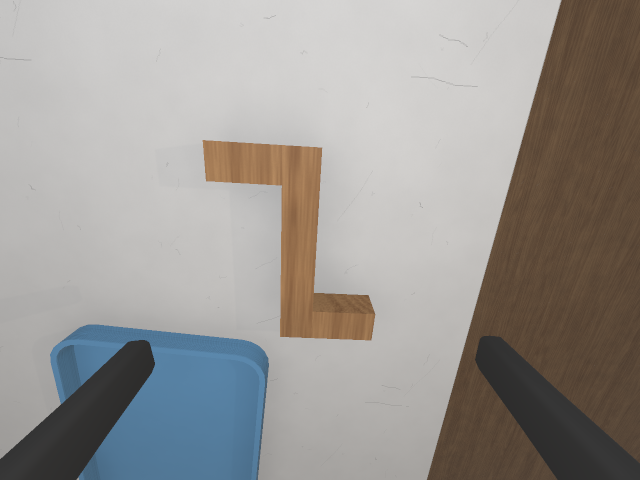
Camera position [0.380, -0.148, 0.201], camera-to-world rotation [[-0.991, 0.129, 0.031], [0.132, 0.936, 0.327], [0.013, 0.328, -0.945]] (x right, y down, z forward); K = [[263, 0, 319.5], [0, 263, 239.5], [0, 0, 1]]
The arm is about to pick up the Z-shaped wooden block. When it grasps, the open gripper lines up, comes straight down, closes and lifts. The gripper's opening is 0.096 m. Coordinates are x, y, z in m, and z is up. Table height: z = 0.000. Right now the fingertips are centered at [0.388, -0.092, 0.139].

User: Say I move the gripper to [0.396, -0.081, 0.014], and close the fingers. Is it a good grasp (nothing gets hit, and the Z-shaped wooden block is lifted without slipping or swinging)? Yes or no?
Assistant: Yes

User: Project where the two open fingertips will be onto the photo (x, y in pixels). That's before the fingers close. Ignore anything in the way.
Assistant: [243, 245] and [370, 244]

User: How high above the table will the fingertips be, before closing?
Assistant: 0.014 m

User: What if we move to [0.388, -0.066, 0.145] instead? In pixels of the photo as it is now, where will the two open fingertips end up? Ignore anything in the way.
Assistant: [169, 437] and [483, 431]

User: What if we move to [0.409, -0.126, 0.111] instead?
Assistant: [104, 225] and [377, 223]

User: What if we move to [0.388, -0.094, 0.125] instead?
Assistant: [173, 317] and [454, 314]

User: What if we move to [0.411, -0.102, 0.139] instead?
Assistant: [61, 335] and [397, 331]

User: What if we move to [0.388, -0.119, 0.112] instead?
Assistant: [170, 237] and [439, 235]

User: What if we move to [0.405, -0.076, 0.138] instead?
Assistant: [115, 398] and [418, 394]

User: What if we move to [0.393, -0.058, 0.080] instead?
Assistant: [226, 324] and [401, 322]
